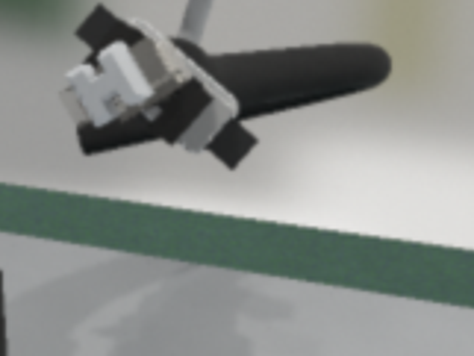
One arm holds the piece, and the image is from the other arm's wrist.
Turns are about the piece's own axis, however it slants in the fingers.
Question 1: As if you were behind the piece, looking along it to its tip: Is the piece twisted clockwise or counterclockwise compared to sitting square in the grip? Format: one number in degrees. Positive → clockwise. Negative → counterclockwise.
-18

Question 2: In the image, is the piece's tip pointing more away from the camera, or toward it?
toward

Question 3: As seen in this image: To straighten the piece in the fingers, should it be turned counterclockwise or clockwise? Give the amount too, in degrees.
counterclockwise, 18 degrees

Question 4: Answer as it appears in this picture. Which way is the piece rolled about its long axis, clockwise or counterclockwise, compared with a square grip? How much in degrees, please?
clockwise, 18 degrees
